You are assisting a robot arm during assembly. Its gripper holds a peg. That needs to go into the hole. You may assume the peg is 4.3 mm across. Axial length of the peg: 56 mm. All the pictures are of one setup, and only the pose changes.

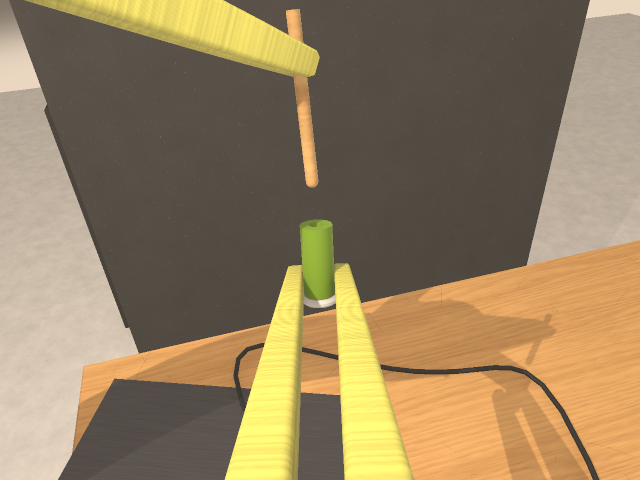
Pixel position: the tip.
x=312, y=187

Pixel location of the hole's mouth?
x=315, y=224

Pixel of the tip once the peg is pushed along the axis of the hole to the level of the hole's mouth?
x=314, y=223

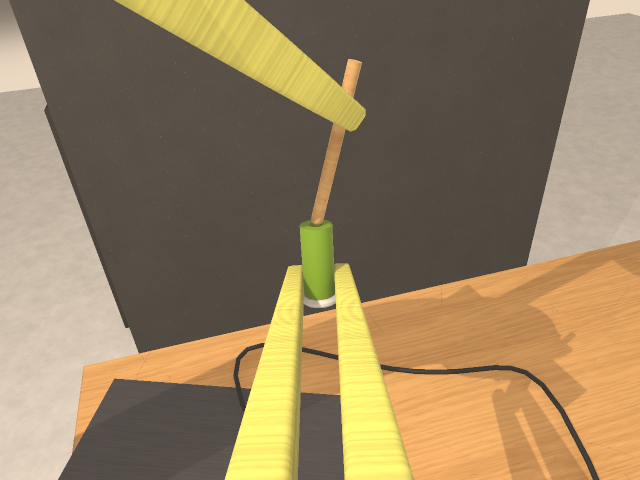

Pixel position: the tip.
x=316, y=223

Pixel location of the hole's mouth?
x=315, y=224

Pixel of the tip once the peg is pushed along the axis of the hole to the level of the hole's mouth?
x=316, y=224

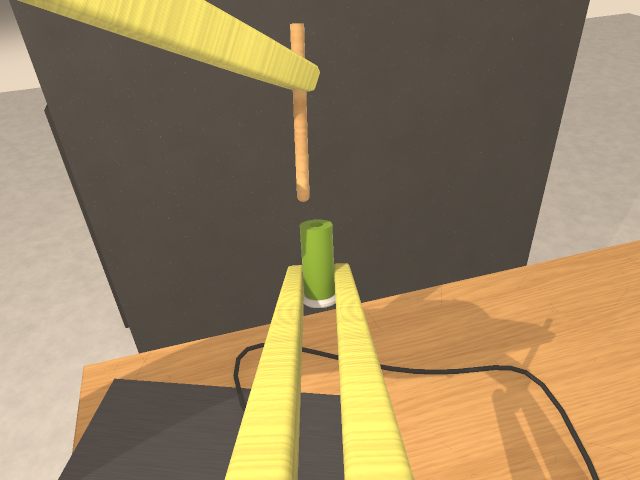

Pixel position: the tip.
x=303, y=201

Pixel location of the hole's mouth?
x=315, y=224

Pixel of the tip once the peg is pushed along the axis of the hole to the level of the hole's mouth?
x=305, y=226

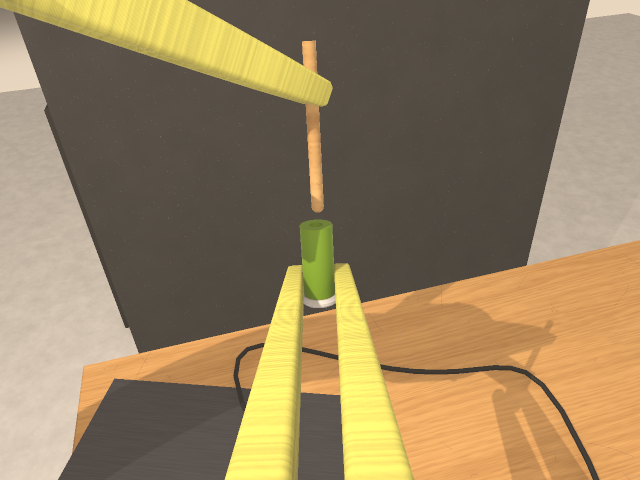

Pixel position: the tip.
x=317, y=212

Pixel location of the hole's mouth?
x=315, y=224

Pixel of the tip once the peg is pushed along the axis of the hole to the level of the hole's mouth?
x=318, y=223

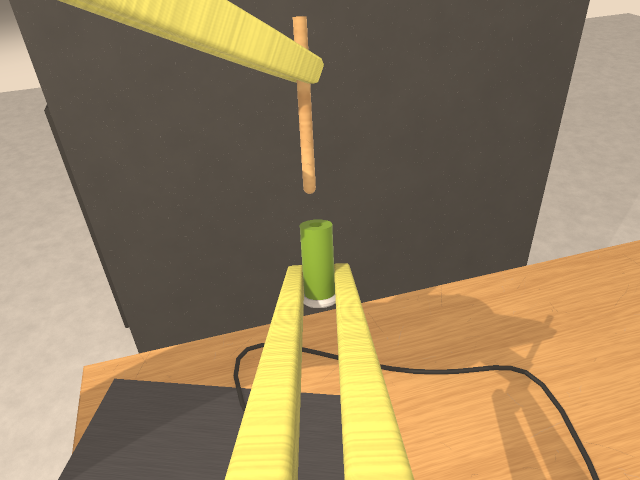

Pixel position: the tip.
x=309, y=193

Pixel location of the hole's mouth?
x=315, y=224

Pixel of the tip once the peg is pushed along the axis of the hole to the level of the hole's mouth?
x=311, y=224
